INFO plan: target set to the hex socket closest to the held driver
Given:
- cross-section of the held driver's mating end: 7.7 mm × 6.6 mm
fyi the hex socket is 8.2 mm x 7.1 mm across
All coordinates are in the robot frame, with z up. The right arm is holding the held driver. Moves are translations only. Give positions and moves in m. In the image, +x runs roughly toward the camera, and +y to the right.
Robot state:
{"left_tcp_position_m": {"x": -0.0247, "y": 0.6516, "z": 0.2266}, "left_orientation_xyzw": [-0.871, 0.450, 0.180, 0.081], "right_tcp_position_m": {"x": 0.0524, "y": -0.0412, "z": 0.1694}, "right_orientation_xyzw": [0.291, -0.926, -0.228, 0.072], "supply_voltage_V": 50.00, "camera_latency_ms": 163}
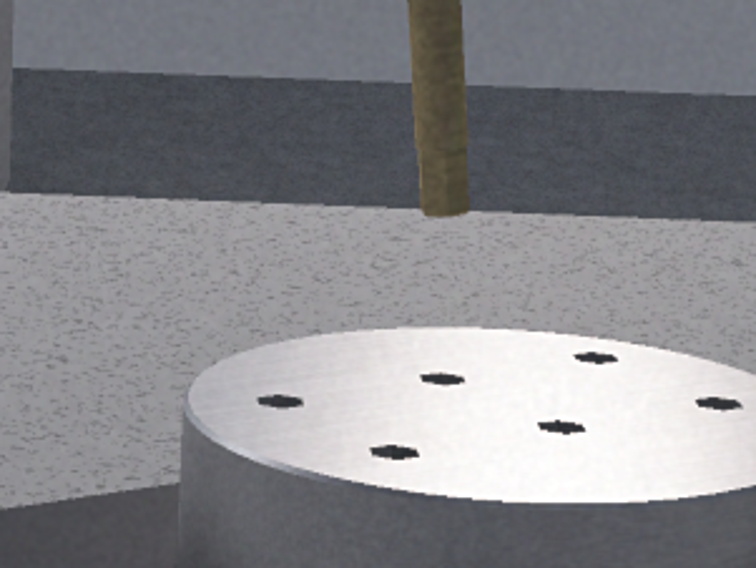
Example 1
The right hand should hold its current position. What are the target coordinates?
{"x": 0.0524, "y": -0.0412, "z": 0.1694}
